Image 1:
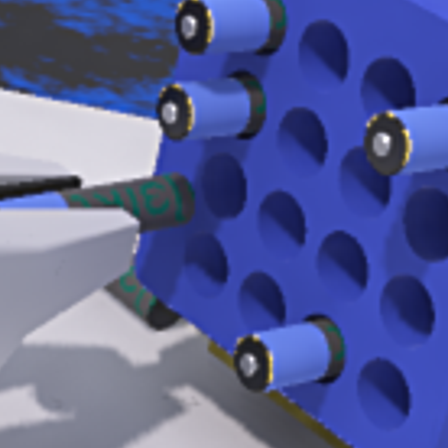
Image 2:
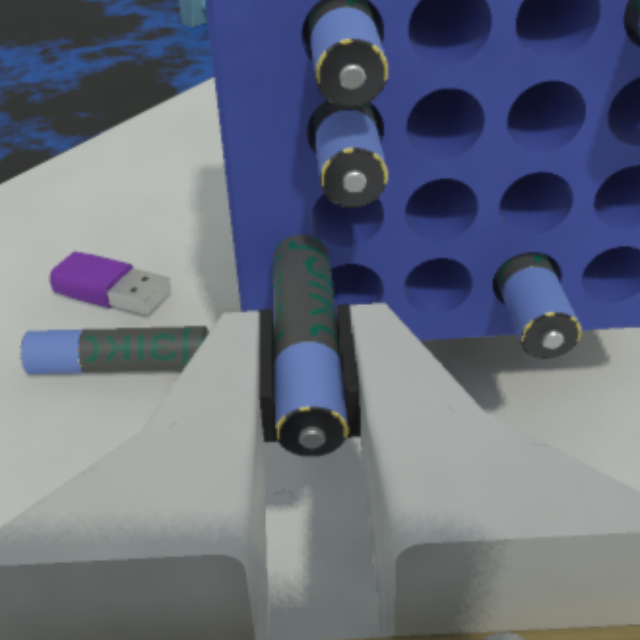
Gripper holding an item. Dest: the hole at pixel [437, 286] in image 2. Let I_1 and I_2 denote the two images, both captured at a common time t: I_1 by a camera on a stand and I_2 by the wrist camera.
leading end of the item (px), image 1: (179, 198)
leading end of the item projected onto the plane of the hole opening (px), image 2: (300, 250)
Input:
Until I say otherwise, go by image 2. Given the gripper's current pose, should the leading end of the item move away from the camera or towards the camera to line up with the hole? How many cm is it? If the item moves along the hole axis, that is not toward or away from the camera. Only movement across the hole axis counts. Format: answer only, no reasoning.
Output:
1.38 cm away
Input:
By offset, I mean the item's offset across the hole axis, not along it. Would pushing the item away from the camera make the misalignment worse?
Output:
No
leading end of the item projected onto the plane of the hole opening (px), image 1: (188, 197)
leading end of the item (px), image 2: (300, 256)
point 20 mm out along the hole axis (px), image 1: (180, 321)
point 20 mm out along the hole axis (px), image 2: (457, 353)
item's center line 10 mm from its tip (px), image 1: (139, 205)
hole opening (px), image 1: (261, 305)
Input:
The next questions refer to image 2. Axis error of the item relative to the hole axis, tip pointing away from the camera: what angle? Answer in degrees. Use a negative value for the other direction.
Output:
-1.7
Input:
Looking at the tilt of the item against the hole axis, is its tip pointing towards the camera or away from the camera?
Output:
towards
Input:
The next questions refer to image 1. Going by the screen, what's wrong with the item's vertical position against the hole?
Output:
It's high
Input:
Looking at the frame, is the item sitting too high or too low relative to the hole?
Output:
Too high
